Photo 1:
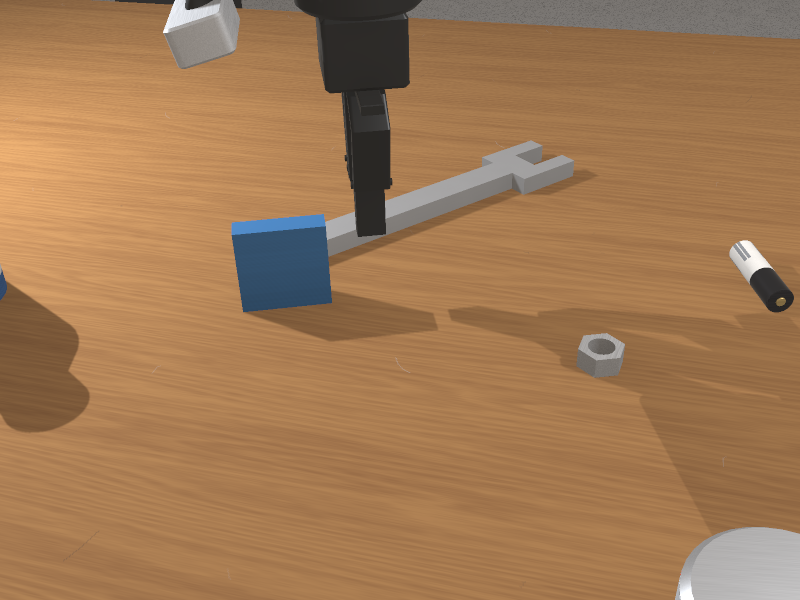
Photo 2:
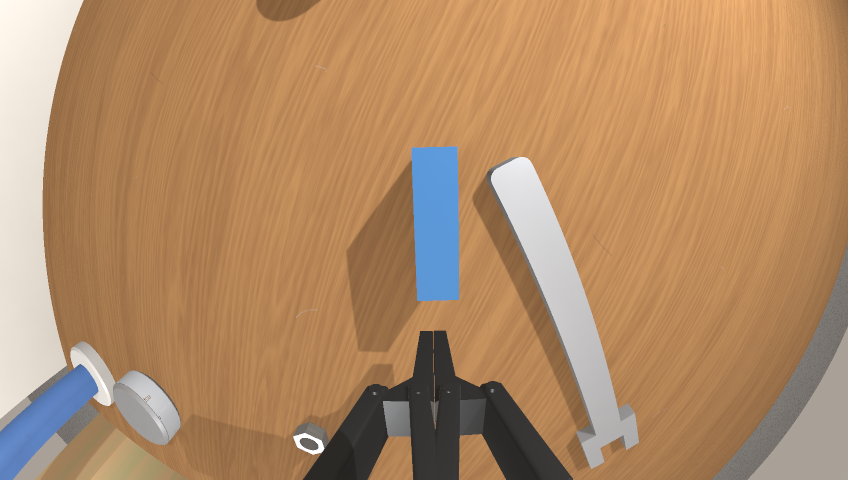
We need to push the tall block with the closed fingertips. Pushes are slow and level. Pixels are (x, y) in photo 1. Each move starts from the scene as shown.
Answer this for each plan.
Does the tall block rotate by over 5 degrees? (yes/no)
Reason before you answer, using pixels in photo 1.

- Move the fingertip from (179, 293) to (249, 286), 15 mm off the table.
Center of mass: (283, 263)
Looking along the push, its line passes 1 mm left of the center of mass.
That leaves almost no lever to turn it.
Answer: no

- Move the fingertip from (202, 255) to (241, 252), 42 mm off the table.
Center of mass: (283, 263)
The line of the push goes through the center of mass.
That leaves almost no lever to turn it.
Answer: no
